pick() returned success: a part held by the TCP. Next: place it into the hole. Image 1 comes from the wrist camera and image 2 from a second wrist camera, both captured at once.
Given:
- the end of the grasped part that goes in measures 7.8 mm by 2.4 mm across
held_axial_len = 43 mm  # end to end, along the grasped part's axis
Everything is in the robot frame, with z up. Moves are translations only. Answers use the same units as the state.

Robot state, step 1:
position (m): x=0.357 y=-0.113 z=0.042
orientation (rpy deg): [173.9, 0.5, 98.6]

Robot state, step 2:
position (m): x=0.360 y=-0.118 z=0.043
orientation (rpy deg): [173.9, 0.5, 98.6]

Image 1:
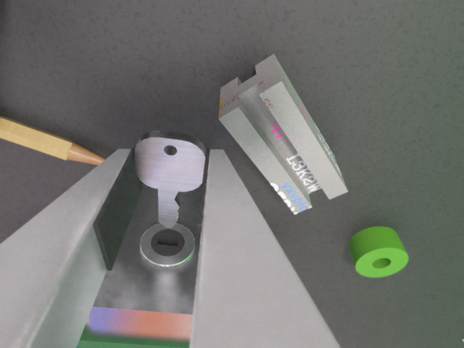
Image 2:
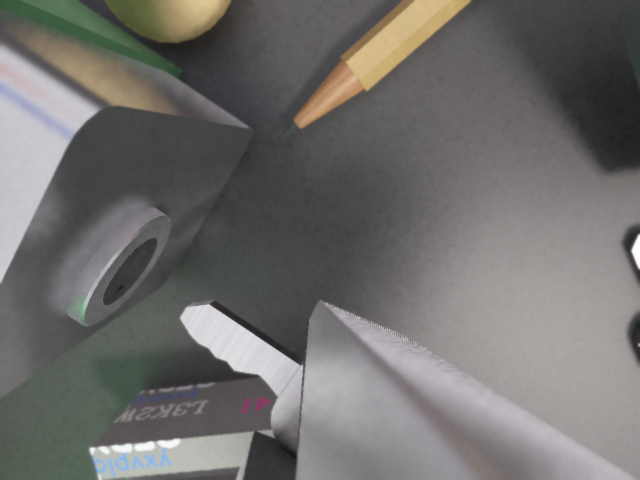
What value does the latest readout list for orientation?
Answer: [173.9, 0.5, 98.6]
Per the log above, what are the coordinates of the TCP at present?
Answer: x=0.360 y=-0.118 z=0.043
